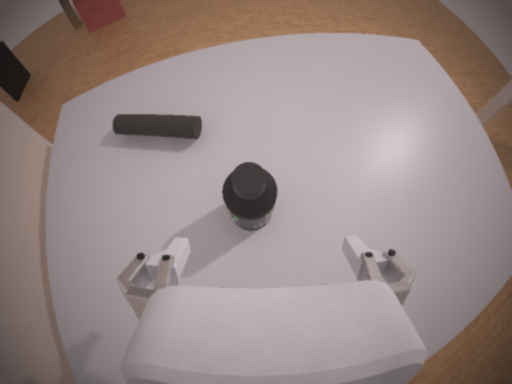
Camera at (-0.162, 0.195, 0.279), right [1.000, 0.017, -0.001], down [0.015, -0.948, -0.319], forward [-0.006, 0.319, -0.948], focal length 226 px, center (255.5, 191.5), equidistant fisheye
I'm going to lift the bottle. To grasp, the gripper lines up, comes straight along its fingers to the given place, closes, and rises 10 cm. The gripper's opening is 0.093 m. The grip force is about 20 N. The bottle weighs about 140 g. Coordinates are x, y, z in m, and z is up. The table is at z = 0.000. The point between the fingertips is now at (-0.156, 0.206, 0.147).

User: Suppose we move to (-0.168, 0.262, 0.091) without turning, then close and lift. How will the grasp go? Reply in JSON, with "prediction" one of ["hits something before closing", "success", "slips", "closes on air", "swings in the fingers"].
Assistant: {"prediction": "success"}

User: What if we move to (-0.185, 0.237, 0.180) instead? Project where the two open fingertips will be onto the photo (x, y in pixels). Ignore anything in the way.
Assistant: (127, 176) and (307, 174)

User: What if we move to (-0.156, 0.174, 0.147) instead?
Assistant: (187, 298) and (343, 296)
